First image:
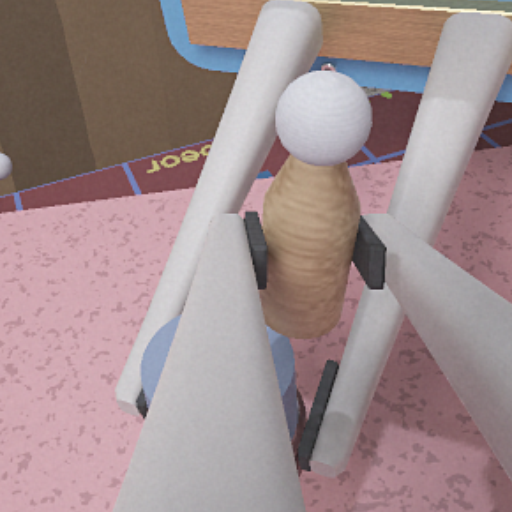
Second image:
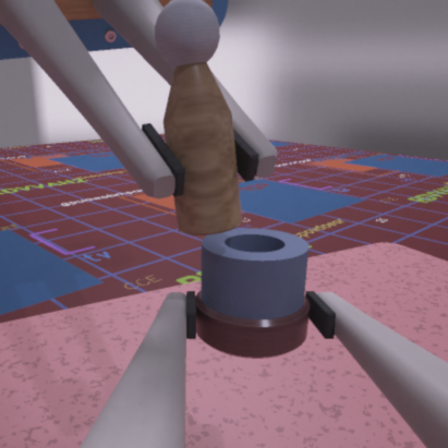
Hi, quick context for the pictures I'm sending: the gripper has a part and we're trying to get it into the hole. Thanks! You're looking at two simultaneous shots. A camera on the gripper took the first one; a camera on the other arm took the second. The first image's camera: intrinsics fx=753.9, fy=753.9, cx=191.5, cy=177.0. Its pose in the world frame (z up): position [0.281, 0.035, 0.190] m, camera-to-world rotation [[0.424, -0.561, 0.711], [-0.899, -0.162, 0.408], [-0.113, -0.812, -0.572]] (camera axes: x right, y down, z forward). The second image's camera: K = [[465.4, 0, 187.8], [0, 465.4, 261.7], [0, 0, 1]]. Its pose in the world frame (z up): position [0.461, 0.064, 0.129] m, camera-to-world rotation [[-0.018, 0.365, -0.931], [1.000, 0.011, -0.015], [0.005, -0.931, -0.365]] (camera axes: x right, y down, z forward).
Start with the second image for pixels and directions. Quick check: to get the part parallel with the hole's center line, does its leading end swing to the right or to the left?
Left
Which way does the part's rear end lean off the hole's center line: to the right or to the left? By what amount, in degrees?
8° left
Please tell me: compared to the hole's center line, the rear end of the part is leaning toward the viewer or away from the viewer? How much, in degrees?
0°
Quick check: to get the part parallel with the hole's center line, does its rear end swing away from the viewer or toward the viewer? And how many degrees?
0°
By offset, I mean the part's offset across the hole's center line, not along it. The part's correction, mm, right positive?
10.2 mm
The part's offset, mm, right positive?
-10.2 mm
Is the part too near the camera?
Yes
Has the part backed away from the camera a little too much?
No
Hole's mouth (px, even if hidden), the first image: (216, 361)
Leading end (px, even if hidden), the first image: (298, 306)
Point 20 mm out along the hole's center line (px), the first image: (203, 274)
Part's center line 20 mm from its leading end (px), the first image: (310, 218)
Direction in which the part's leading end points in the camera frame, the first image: [0.01, 0.76, 0.65]
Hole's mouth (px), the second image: (254, 242)
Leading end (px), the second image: (210, 226)
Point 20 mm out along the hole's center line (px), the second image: (258, 158)
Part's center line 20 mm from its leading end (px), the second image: (198, 131)
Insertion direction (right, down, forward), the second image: [0.00, 0.94, 0.34]
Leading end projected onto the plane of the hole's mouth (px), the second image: (209, 256)
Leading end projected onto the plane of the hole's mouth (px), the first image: (300, 334)
